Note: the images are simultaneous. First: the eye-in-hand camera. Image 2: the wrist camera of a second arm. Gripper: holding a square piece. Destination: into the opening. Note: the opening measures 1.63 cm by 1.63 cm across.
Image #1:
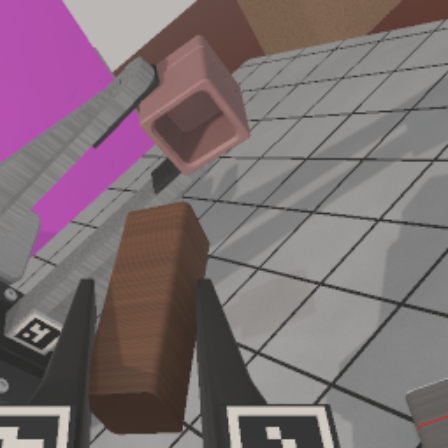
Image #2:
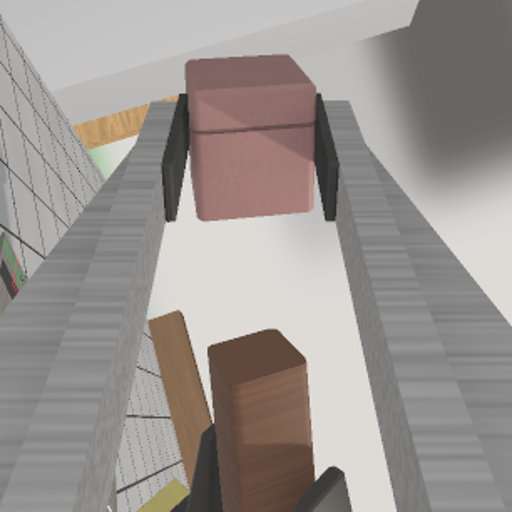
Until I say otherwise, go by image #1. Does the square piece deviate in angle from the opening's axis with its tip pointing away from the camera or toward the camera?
toward
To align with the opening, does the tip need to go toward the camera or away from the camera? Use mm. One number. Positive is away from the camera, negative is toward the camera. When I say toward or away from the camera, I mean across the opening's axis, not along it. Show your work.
Image #1: tip at [168, 229], opening at [195, 130]
Image #2: tip at [255, 354], opening at [248, 190]
Let g be the gap along the axis, d the offset away from image #1's camera, and s the offset to the right in image #1
s ≈ -8.3 mm
In image #1 it looks 21.2 mm out along the axis: 0.55 g + 0.83 d + 0.04 s = 21.2
In image #2 it looks 31.2 mm out along the axis: 0.89 g + 0.29 d - 0.35 s = 31.2
Solving: g = 29.8 mm, d = 6.2 mm
So: -6.2
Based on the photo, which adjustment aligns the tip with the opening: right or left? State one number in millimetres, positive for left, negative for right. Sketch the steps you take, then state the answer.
Tip at [168, 229], opening at [195, 130]
Gap along the axis ≈ 29.9 mm
Pushed straight in, it lands at [164, 153]
Its miss has a component of 32.4 px left
Scale that way ≈ 3.89 px/mm
Offset = 32.4 / 3.89 = 8.3 mm
So: -8.3
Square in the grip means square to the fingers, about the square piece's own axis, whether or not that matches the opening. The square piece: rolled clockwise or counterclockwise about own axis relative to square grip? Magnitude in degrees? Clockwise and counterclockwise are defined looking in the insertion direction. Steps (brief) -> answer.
Across its tip, its midline runs from [138, 235] to [200, 224]
Square in the fingers, that would run from [135, 225] to [202, 234]
So it's rolled about 25° counterclockwise
So: 25 degrees counterclockwise
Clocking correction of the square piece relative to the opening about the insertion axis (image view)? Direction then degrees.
CCW 14 deg
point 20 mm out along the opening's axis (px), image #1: [201, 179]
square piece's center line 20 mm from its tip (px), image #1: [154, 299]
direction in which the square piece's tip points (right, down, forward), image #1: [0.18, -0.78, 0.61]
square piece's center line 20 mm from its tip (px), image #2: [263, 448]
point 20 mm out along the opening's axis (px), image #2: [250, 279]
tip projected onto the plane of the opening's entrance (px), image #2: [252, 217]
